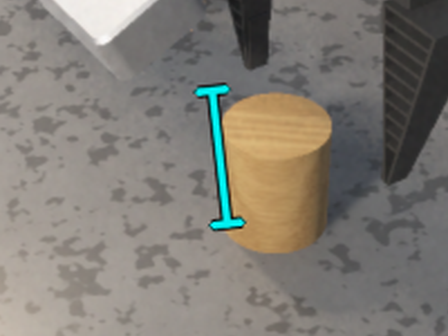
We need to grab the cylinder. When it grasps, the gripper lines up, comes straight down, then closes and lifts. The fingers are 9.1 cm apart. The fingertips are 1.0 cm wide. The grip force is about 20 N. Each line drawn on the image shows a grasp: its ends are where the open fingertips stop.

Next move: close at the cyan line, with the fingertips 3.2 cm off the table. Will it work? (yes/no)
no
